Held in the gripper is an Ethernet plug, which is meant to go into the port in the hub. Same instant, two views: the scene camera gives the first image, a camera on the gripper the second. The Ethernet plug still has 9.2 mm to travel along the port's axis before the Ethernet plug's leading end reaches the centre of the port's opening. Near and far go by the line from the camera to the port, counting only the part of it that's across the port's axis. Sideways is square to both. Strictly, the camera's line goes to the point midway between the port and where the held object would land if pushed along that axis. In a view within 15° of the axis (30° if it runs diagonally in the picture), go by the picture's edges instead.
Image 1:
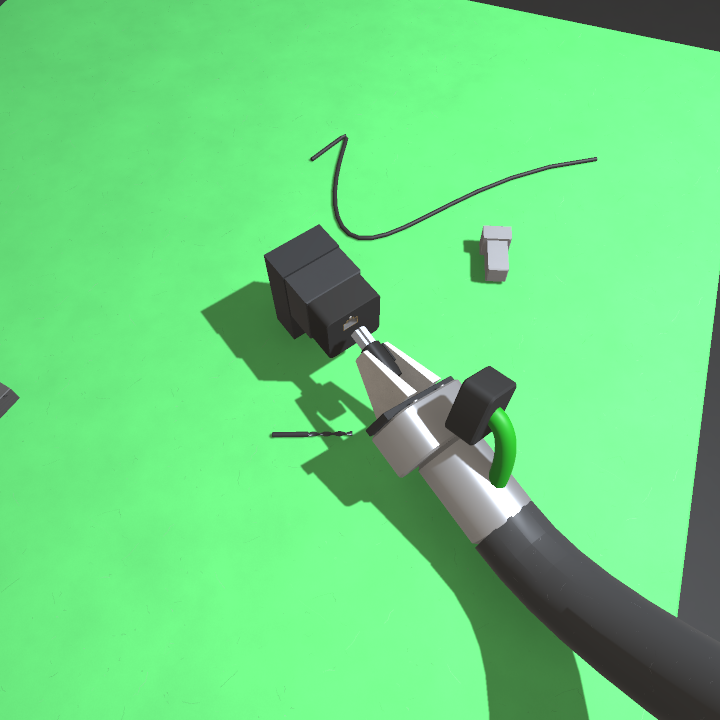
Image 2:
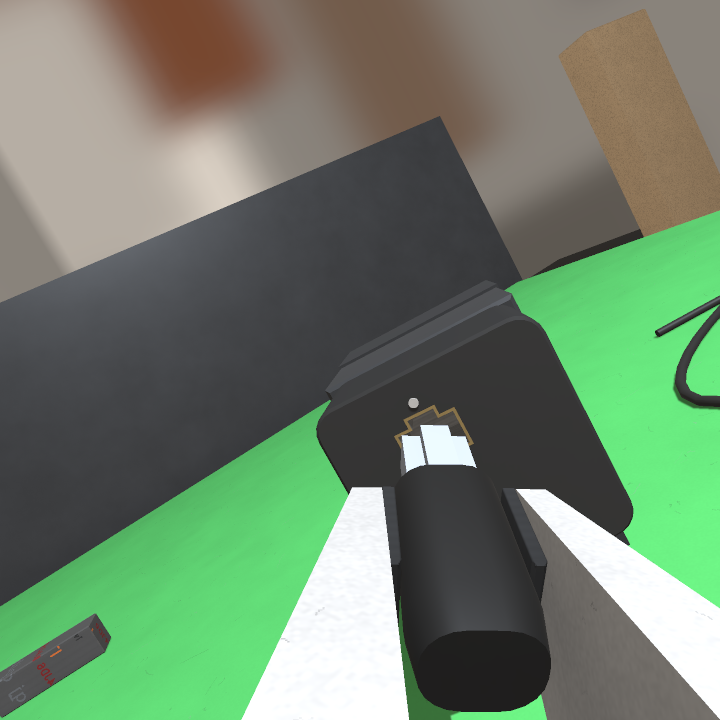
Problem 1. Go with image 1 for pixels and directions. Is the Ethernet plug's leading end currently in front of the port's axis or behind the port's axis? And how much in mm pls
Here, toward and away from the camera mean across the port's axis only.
in front, 1 mm

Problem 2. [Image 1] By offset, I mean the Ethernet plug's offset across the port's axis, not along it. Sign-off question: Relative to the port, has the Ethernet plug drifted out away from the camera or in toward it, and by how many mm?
In toward the camera, 1 mm

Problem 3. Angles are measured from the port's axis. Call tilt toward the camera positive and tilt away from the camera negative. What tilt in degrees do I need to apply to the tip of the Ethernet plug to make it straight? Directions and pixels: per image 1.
-11°

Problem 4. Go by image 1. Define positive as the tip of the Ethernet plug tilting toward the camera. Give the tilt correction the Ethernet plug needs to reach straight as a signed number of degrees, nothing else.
-11

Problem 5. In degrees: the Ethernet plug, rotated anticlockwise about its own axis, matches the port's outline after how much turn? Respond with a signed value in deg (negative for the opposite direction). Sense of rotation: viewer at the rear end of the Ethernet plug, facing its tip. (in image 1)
+30

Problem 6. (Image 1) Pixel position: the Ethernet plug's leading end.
(357, 330)

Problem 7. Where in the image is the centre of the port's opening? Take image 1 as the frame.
(350, 323)

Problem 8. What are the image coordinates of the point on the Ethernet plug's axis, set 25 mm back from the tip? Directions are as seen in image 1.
(377, 356)

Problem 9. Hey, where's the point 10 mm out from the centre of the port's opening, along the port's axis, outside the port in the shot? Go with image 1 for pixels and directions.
(358, 332)

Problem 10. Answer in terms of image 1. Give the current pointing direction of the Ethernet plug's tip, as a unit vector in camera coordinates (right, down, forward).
[-0.59, -0.78, 0.22]

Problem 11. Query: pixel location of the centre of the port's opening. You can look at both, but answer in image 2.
(433, 439)

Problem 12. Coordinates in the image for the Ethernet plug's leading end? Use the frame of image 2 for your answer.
(432, 451)

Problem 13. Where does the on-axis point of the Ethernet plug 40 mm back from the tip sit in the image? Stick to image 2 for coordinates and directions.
(472, 626)

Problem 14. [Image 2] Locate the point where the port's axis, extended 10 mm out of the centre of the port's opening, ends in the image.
(434, 457)

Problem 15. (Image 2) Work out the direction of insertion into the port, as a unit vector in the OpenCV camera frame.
[0.11, -0.18, 0.98]

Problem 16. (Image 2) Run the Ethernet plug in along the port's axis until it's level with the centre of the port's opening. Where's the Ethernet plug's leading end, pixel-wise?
(431, 435)

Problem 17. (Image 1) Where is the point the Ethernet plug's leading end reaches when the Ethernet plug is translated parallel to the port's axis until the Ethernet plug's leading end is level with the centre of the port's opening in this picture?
(350, 322)

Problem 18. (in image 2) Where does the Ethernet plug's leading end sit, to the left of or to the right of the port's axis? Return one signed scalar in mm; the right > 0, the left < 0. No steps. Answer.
0

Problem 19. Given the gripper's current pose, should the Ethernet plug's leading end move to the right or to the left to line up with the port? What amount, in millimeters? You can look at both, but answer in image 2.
0 mm
